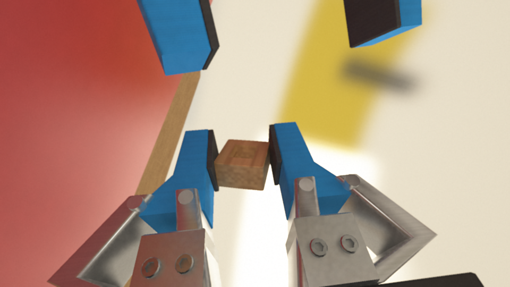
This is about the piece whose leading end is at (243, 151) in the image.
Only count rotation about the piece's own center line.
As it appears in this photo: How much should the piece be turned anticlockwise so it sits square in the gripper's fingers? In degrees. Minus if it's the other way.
17
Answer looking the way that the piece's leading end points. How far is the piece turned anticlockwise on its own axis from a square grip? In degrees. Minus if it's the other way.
17
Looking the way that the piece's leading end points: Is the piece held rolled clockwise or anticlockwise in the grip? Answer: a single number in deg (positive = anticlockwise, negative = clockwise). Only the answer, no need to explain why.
17
